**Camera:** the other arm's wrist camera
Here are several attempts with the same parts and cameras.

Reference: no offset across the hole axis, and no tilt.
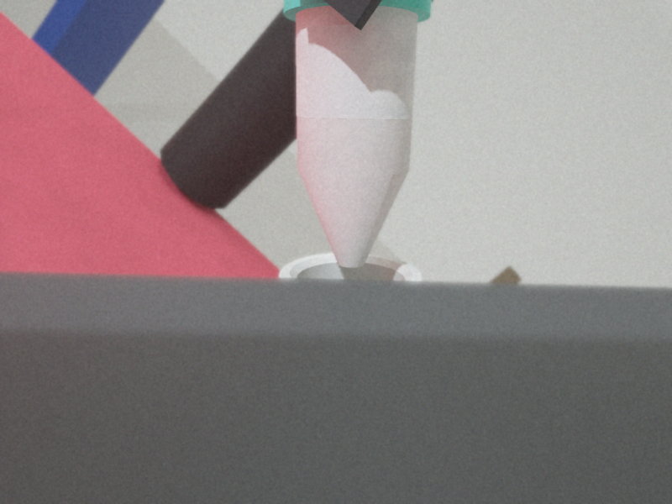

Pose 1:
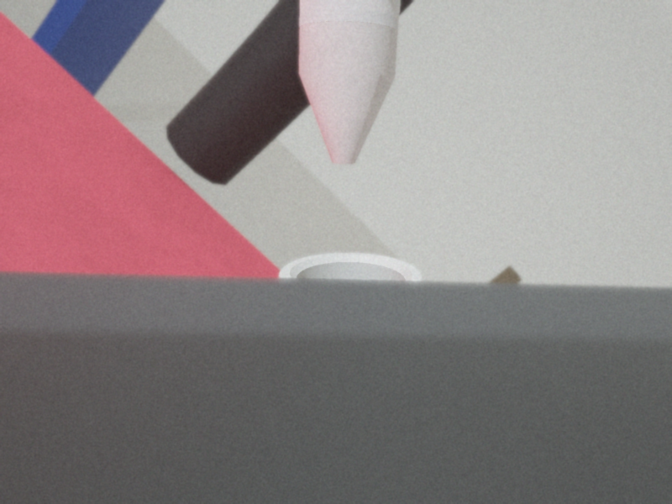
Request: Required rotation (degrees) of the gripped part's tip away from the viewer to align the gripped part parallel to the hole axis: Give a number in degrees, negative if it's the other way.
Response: 1
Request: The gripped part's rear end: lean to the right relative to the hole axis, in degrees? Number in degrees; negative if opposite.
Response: 1
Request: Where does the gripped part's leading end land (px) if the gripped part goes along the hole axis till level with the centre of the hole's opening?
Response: (342, 244)

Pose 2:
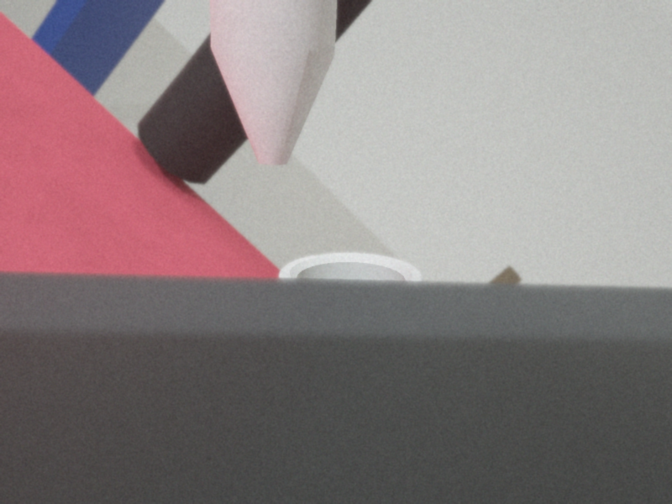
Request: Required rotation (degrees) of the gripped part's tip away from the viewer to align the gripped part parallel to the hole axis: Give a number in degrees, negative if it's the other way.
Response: 0
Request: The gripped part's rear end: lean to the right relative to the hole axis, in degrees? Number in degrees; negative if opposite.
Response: 2
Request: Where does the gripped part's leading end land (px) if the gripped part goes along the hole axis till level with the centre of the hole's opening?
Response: (275, 274)
